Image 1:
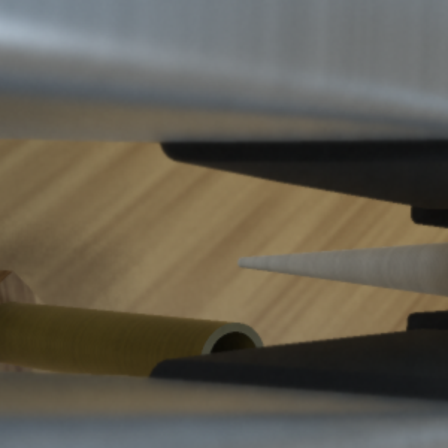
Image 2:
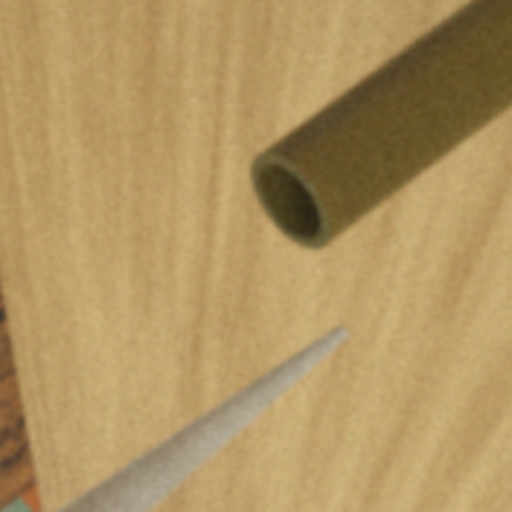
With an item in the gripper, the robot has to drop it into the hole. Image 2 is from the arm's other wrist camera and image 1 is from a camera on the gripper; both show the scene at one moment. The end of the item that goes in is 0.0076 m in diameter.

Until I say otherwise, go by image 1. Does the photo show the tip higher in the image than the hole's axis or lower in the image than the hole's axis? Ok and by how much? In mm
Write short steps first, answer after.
Tip at (242, 262), hole at (233, 361)
Gap along the axis ≈ 1.6 mm
Pushed straight in, it lands at (235, 262)
Its miss has a component of 99.5 px toward the top of the picture
Scale that way ≈ 6.93 px/mm
Offset = 99.5 / 6.93 = 14.4 mm
So: 14.4 mm higher
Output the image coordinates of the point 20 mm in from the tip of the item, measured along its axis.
(337, 265)
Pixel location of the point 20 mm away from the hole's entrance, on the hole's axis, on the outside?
(327, 374)
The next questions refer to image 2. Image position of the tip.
(343, 331)
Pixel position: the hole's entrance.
(289, 202)
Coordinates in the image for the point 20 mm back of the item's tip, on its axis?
(193, 445)
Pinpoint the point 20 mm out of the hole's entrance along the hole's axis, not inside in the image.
(133, 317)
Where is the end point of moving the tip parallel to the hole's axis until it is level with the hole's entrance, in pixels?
(355, 322)
